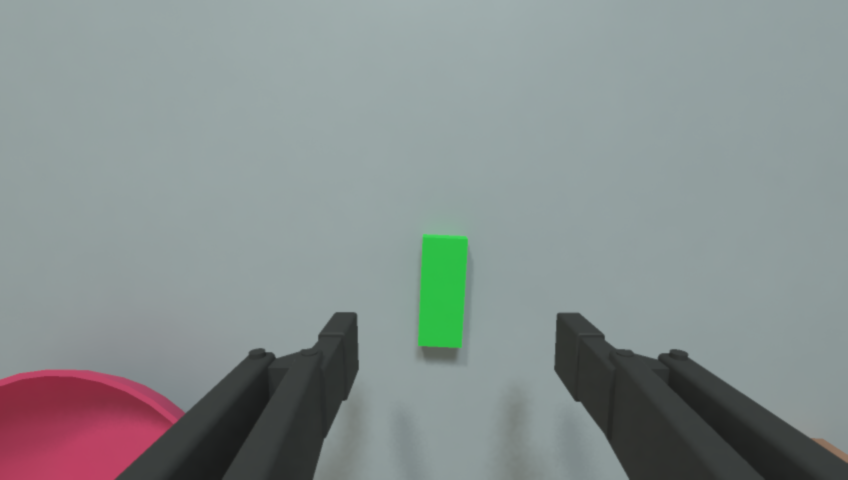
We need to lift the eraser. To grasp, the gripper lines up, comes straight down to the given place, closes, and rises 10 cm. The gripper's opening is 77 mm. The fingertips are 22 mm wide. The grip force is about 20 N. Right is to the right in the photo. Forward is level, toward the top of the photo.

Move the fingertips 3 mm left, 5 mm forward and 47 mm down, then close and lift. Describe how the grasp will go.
It's held firmly, and lifts cleanly.

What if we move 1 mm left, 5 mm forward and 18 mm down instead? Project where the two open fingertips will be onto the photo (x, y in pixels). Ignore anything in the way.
(362, 314) and (539, 314)

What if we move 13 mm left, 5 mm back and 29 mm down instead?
(342, 327) and (507, 327)

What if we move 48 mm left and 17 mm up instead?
(213, 360) and (431, 361)

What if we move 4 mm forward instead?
(358, 331) and (555, 331)
